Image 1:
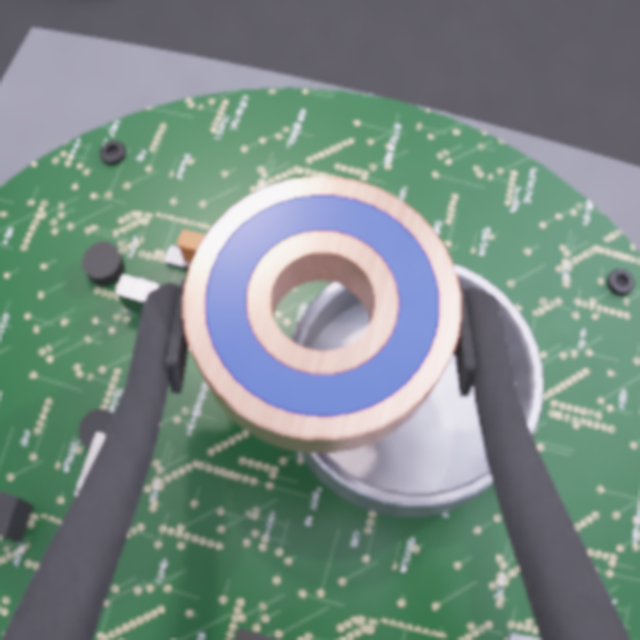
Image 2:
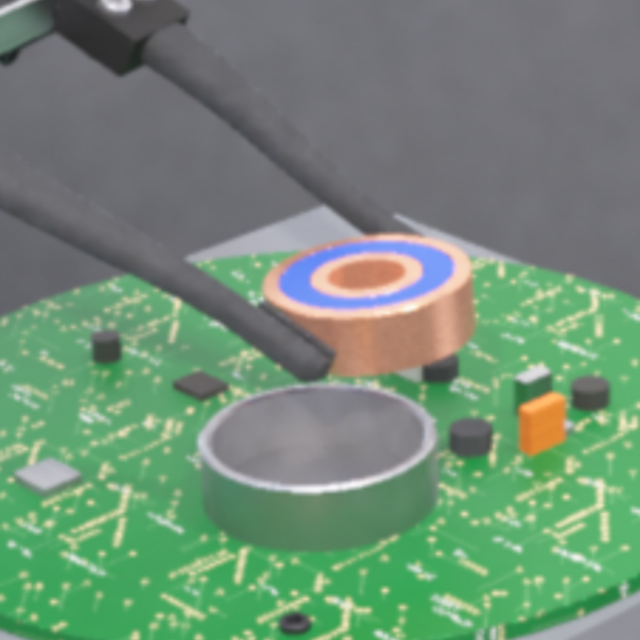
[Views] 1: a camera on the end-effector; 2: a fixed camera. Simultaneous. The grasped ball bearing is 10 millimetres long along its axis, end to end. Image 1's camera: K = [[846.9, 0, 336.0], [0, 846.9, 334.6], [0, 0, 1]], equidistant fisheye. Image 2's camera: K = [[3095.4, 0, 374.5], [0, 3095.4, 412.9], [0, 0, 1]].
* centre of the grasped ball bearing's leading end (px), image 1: (321, 326)
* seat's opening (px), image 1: (416, 374)
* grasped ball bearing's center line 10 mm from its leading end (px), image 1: (322, 301)
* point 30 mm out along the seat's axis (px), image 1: (444, 293)
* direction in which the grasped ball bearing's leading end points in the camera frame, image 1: [-0.04, 0.30, 0.95]
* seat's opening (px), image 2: (317, 433)
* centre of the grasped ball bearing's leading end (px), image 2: (373, 332)
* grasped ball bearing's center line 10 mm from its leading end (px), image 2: (366, 276)
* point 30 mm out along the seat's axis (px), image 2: (308, 265)
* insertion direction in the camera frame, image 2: [0.04, 0.90, 0.44]
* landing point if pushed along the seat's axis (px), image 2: (376, 403)
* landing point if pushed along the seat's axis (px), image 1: (320, 358)
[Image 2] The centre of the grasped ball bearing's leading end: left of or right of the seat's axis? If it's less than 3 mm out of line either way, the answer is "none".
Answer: right
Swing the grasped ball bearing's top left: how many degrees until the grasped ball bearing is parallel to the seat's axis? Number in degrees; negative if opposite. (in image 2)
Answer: -3
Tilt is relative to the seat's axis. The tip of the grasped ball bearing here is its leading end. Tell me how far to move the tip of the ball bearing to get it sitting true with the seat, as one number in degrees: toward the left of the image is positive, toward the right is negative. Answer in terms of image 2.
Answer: 3°
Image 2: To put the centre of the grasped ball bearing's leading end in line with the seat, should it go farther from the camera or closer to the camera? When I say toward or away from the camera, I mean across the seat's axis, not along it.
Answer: closer
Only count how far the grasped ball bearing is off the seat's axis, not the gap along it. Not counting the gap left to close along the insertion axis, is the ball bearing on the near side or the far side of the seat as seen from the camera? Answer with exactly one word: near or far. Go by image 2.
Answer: far
